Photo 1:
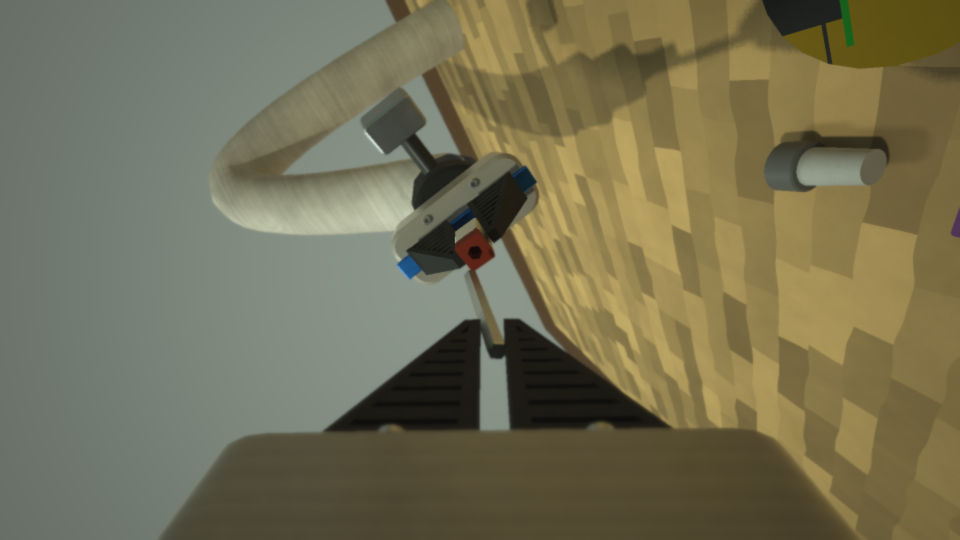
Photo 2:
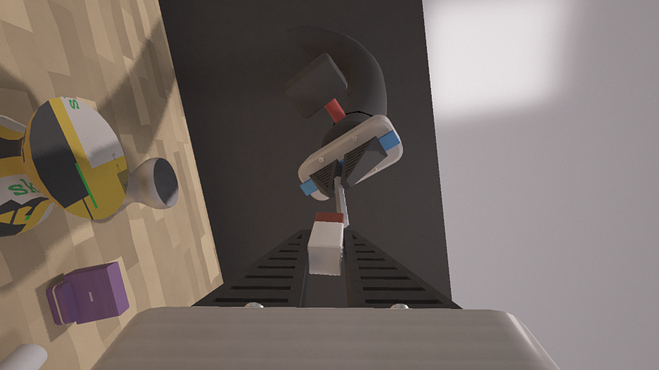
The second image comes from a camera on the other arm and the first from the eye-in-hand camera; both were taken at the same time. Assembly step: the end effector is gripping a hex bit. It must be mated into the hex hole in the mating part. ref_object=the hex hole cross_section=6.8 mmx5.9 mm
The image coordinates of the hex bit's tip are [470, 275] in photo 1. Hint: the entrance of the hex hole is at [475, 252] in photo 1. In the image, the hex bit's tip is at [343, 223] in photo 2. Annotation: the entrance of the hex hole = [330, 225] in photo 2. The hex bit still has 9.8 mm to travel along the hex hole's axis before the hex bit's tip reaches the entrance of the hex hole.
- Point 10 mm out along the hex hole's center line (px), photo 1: [476, 260]
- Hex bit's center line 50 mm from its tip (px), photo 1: [489, 329]
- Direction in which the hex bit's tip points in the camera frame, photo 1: [-0.13, -0.31, 0.94]
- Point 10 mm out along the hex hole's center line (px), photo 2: [332, 215]
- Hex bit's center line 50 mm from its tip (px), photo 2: [338, 186]
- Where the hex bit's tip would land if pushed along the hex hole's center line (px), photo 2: [342, 233]
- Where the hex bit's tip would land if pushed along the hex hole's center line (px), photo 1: [470, 267]

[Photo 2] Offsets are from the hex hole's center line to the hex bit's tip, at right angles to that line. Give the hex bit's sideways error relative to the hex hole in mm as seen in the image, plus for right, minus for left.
+6.2 mm

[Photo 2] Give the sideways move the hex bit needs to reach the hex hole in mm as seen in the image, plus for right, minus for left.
-6.2 mm

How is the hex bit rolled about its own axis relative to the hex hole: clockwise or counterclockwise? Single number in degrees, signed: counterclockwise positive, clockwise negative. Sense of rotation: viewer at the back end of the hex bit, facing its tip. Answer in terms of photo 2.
-14.6

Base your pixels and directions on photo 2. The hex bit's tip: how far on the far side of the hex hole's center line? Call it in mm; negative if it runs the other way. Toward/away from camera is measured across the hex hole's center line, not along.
+3.6

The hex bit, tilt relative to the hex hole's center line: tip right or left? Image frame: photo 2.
Right

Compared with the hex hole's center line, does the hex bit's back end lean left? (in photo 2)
Yes
